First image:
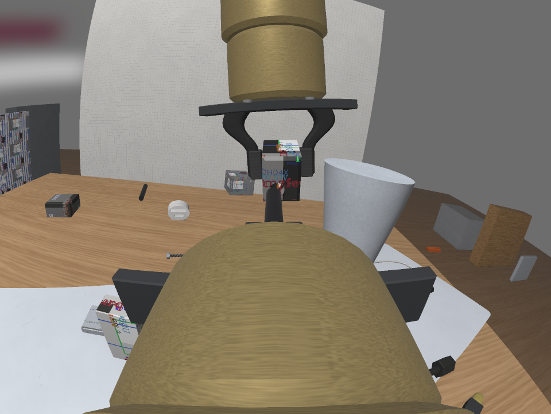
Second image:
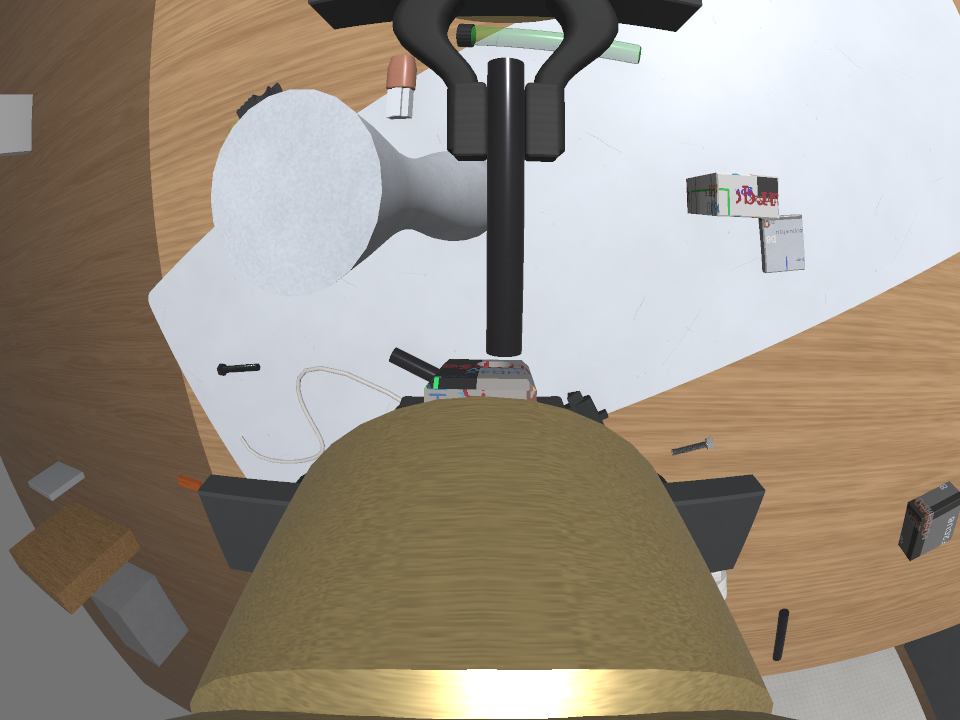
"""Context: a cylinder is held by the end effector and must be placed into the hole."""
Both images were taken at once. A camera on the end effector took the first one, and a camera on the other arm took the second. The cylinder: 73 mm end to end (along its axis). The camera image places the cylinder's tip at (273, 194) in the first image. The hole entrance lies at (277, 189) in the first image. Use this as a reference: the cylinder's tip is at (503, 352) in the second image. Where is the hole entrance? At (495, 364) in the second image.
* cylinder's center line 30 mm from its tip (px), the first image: (273, 215)
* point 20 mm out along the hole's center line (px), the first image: (277, 206)
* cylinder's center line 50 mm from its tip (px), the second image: (505, 150)
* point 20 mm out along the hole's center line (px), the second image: (496, 283)
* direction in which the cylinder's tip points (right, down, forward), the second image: [0.00, 0.96, 0.28]
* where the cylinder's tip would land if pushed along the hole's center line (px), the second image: (503, 363)
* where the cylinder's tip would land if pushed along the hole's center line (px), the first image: (273, 192)

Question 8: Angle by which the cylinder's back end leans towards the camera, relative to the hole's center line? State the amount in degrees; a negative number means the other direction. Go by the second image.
8

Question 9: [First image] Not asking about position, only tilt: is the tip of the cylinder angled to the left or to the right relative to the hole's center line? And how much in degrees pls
0°
